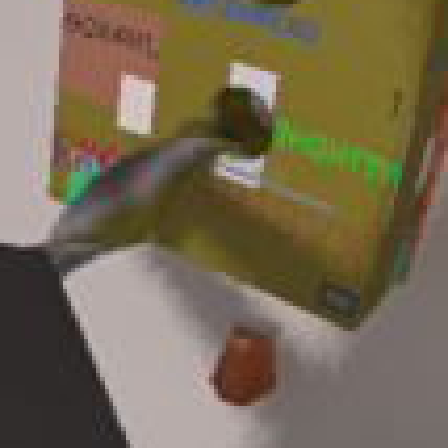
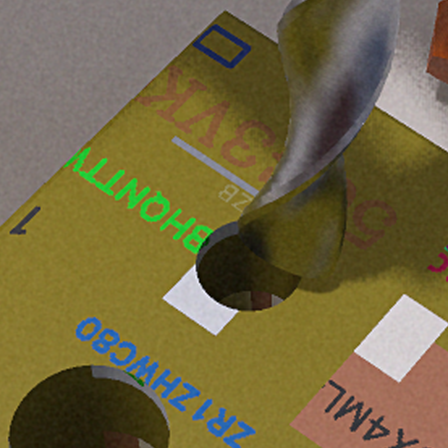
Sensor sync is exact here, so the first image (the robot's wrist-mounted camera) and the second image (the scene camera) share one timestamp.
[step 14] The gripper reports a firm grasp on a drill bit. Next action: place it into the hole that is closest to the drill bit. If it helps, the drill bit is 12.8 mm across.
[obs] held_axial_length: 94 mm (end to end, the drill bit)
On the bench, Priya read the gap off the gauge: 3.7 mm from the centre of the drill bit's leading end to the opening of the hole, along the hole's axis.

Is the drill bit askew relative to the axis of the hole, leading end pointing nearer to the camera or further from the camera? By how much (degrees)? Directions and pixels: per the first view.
9 degrees nearer

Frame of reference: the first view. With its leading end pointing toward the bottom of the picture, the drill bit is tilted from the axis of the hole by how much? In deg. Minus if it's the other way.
-7

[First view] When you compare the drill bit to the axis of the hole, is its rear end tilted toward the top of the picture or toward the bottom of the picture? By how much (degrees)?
7 degrees down

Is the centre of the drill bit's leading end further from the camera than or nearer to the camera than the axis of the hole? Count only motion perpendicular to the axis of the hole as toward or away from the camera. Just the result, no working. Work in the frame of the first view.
further

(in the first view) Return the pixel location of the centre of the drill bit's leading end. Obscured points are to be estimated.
[208, 136]

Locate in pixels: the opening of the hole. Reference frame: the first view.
[240, 123]

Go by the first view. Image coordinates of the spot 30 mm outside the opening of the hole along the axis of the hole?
[142, 178]

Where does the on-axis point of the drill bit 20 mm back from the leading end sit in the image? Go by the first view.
[138, 193]

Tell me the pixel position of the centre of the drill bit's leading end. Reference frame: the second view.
[285, 250]

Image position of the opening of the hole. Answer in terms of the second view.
[249, 264]

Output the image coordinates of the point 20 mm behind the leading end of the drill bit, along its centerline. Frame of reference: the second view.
[312, 137]

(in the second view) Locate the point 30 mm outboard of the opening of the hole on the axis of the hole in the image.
[245, 119]

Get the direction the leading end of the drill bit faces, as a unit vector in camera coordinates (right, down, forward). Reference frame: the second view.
[-0.20, 0.62, 0.76]

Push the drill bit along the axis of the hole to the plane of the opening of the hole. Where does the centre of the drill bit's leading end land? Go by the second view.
[285, 267]

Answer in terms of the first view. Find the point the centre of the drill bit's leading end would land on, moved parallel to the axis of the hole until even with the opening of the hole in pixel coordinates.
[219, 130]
